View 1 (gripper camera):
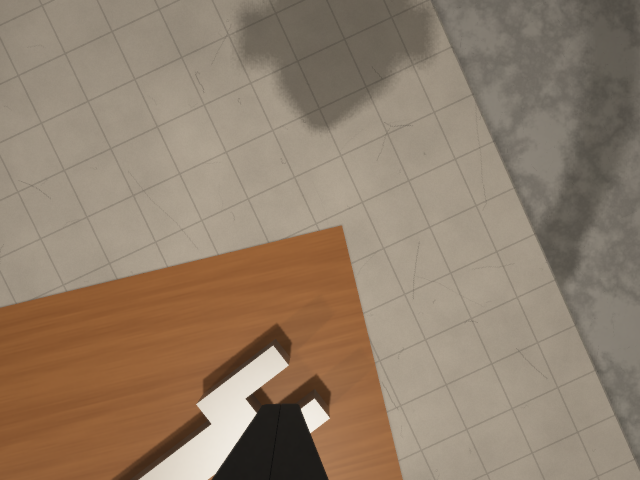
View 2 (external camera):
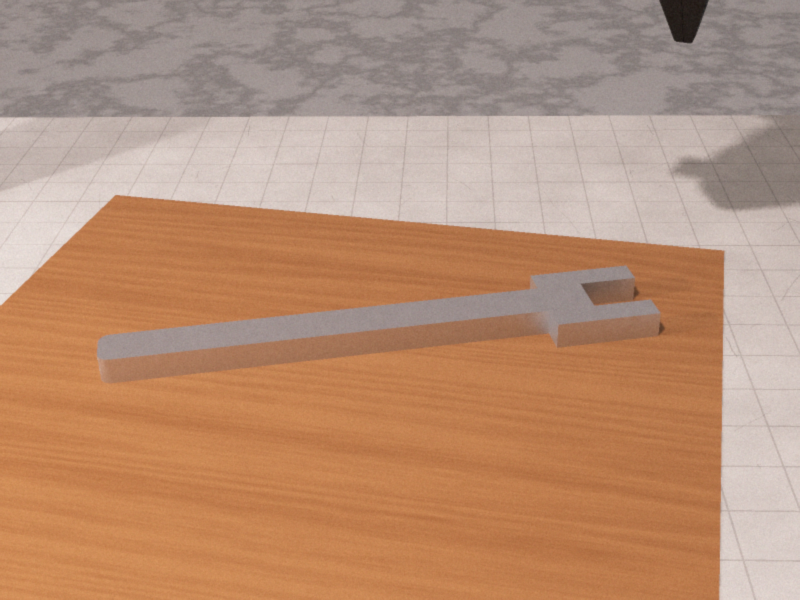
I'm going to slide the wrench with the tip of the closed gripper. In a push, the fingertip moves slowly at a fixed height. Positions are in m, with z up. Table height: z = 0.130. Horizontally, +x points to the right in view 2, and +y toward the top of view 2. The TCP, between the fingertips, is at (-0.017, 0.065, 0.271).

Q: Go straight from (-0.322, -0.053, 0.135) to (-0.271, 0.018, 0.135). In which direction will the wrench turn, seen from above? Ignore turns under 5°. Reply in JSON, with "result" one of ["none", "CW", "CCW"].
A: {"result": "CW"}
